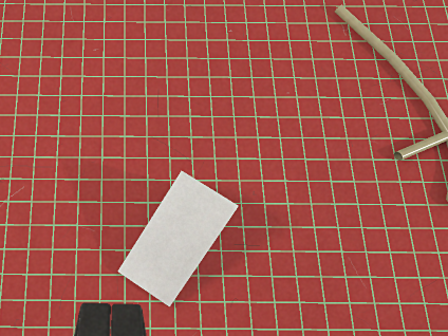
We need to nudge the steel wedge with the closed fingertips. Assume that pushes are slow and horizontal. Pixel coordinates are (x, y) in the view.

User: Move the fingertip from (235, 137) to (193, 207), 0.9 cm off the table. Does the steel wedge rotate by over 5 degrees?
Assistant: No
